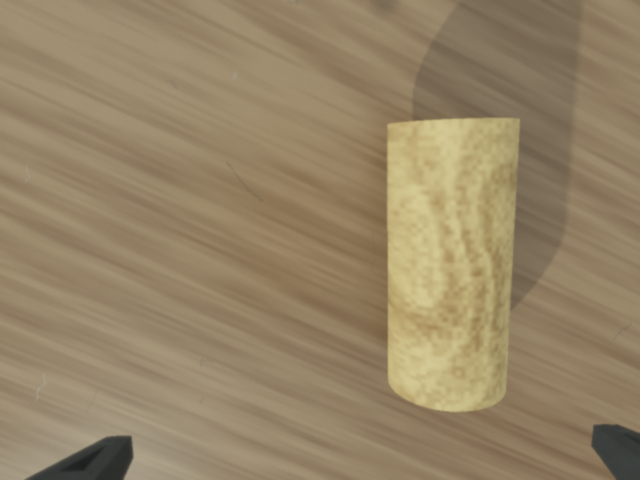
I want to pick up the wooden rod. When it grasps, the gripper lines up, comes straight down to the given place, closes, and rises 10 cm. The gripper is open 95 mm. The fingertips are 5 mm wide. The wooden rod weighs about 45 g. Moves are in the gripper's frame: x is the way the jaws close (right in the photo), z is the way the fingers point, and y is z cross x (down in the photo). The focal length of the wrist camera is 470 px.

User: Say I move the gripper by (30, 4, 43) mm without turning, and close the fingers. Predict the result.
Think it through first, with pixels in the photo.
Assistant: Open fingertips: (287, 364) and (603, 357)
Their height above the table: 21 mm
Way in: clear.
The fingers overlap it by 14 mm from their tips.
Width at the pads: 33 mm
Once gripped, the pads press on it about 15° from head-on.
Weight: about 45 g
Center of mass: (448, 258), 31 mm horizontally from the middle of where it's gripped
The pads can hold that.
Answer: It's held firmly, and lifts cleanly.

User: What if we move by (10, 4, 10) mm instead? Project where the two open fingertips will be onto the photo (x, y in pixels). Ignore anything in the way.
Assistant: (196, 433) and (609, 423)

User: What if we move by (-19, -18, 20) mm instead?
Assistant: (77, 329) and (474, 321)

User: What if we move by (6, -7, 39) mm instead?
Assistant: (203, 337) and (537, 330)
